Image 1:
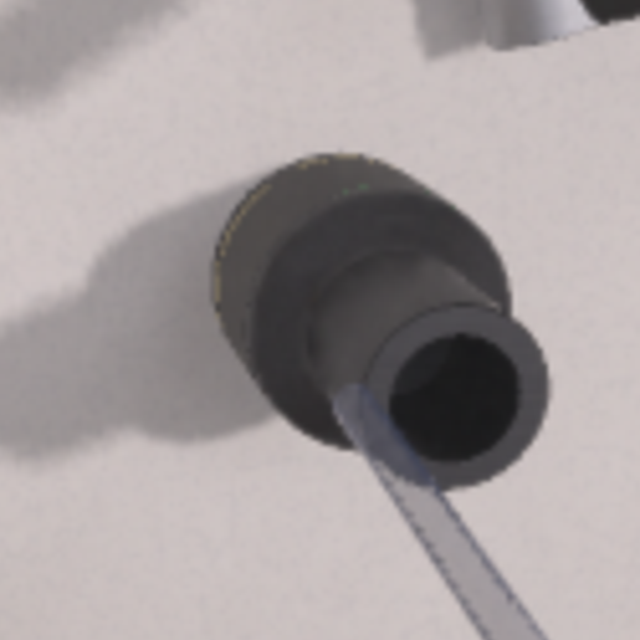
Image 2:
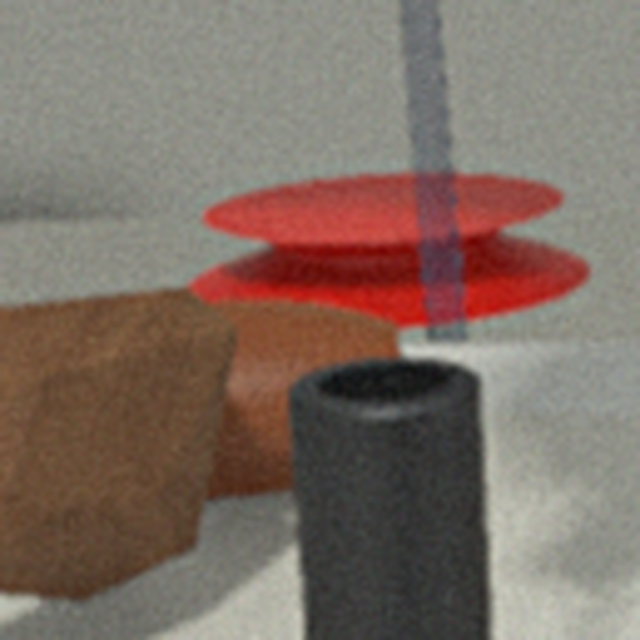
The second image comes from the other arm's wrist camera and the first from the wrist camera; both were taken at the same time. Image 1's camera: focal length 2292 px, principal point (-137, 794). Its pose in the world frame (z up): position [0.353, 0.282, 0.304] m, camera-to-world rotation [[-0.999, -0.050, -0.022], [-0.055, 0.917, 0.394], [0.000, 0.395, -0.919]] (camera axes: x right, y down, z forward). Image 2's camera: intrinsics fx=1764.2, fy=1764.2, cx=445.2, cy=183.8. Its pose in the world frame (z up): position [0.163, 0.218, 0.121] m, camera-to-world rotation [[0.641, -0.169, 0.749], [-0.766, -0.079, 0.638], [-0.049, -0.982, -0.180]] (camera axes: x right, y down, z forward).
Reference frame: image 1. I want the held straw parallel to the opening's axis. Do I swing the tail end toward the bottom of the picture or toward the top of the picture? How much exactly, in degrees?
up, 2°

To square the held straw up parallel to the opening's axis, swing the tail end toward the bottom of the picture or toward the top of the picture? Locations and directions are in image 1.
up

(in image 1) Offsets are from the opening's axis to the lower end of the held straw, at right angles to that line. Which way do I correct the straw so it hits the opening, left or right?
right

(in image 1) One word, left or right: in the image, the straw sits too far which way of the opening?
left

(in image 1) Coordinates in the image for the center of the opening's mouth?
(455, 399)

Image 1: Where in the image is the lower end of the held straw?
(353, 403)

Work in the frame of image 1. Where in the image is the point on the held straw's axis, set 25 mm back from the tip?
(404, 478)

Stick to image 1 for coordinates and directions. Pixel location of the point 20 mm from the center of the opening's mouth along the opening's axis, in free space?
(504, 448)

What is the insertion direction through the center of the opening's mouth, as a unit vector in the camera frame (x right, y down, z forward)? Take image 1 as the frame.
[0.00, -0.39, 0.92]

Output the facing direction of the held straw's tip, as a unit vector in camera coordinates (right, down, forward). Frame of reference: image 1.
[0.00, -0.43, 0.90]

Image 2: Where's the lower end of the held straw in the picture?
(447, 339)

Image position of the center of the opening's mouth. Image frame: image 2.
(384, 382)

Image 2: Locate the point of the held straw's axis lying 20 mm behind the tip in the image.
(431, 152)

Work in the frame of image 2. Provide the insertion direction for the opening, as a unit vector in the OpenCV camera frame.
[0.05, 0.98, 0.18]

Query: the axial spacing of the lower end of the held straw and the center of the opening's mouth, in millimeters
1.7 mm

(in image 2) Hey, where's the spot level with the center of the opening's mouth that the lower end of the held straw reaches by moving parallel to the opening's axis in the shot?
(448, 355)

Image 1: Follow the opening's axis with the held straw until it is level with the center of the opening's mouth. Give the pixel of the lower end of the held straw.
(350, 399)
